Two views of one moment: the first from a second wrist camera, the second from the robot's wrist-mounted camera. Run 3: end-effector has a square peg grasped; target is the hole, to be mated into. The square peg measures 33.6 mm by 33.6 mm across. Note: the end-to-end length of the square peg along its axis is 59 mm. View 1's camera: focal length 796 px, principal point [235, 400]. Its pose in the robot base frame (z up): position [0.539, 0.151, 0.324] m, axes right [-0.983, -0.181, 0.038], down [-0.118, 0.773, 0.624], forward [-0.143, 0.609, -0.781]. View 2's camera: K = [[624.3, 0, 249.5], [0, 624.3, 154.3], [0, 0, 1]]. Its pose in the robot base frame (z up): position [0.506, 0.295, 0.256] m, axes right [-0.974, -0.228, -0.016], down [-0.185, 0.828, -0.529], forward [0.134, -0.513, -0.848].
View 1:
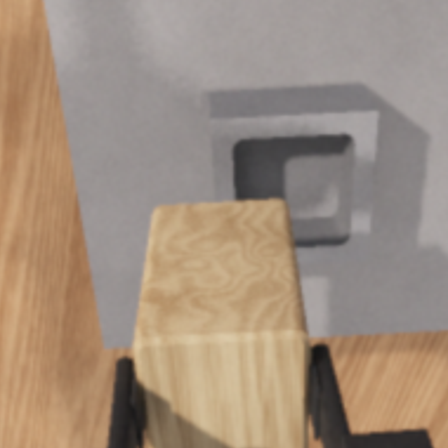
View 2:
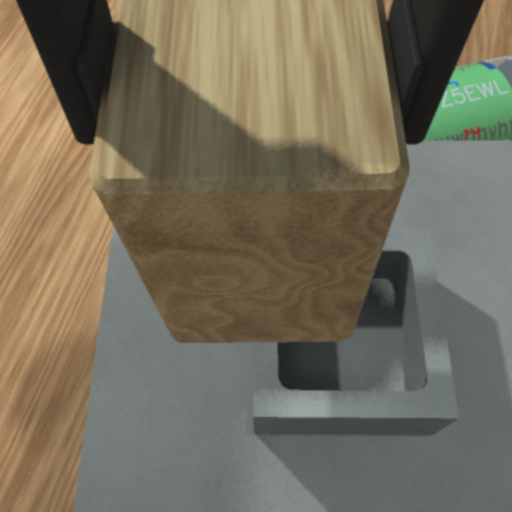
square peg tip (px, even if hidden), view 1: [224, 261]
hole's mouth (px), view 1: [293, 194]
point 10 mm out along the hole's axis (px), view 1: [297, 209]
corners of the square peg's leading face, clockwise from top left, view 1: [157, 208], [284, 201], [285, 309], [169, 315]
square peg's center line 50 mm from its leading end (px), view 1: [225, 378]
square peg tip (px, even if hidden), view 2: [260, 257]
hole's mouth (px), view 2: [348, 316]
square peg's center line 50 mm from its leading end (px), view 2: [250, 106]
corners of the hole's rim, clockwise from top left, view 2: [276, 250], [410, 250], [429, 391], [278, 390]
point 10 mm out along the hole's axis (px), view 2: [353, 302]
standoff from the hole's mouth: 37.5 mm
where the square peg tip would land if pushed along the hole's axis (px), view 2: [260, 316]
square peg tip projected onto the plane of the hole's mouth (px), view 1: [220, 199]
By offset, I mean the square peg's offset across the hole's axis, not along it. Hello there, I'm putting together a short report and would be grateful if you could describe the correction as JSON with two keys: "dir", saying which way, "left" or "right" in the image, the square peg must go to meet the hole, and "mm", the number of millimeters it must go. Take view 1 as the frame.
{"dir": "right", "mm": 21.4}
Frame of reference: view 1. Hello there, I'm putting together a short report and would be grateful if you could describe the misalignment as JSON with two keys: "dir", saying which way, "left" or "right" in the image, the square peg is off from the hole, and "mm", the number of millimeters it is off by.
{"dir": "left", "mm": 21.4}
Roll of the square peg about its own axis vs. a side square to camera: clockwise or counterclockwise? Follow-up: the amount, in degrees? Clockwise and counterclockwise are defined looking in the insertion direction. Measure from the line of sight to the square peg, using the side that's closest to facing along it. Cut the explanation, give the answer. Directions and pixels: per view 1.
counterclockwise, 3 degrees
